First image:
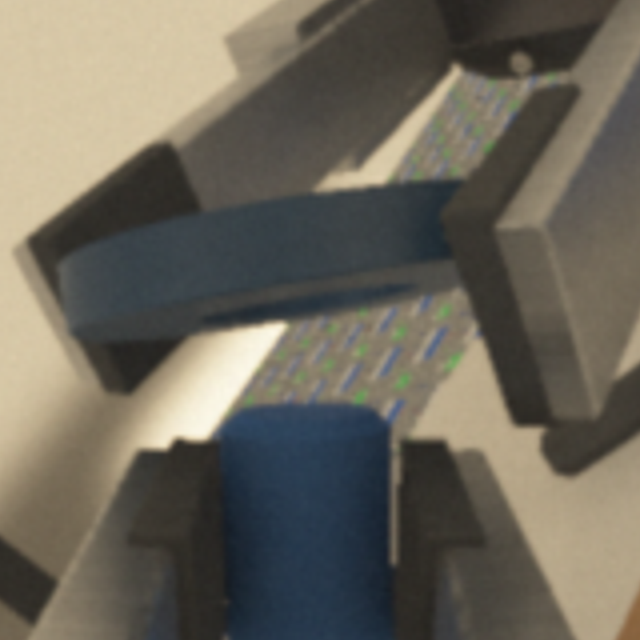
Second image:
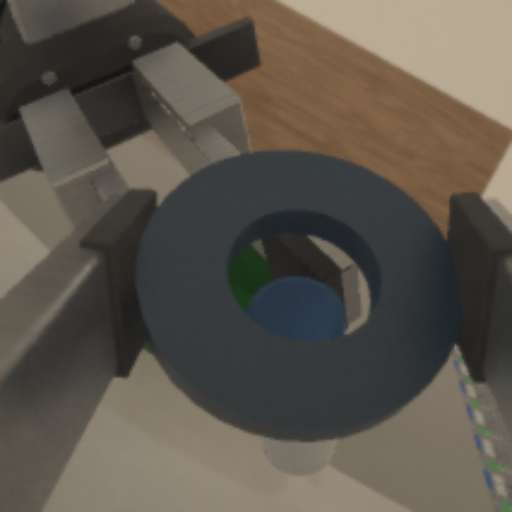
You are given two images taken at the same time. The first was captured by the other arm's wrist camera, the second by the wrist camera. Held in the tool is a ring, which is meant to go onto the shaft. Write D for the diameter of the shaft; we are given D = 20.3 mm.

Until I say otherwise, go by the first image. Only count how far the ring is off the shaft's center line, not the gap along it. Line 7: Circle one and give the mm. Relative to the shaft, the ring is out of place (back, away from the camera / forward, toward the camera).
Back, away from the camera, 2 mm
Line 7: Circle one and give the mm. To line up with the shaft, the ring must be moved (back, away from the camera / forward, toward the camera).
Forward, toward the camera, 2 mm
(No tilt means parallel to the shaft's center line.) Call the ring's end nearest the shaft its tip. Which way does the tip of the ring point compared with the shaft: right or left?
Right
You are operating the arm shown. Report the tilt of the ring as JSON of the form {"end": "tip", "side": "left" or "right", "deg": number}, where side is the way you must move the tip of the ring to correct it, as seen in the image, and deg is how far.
{"end": "tip", "side": "left", "deg": 8}
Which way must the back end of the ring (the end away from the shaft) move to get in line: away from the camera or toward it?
Toward it
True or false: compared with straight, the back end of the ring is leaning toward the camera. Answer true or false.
false
